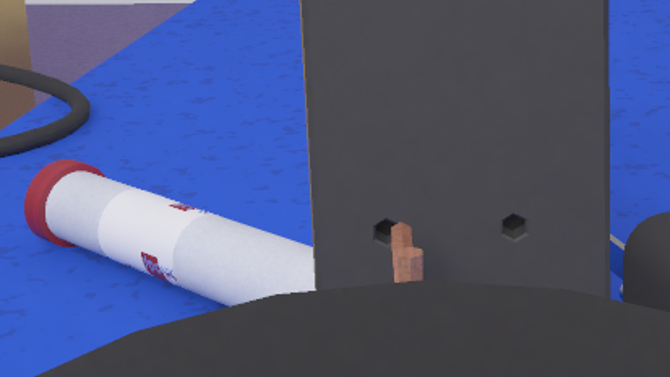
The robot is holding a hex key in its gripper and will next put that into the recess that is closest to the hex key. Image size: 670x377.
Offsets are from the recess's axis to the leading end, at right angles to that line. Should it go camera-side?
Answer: No.

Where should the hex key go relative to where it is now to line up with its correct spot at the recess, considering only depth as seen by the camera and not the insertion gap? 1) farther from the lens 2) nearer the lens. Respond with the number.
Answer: 1

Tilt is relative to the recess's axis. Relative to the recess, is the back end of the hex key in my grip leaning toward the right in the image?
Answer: Yes

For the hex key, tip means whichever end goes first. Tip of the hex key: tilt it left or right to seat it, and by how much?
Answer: Right by 2°

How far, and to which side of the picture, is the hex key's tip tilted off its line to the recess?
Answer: 2° to the left

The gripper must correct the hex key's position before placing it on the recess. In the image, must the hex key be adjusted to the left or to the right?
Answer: To the left
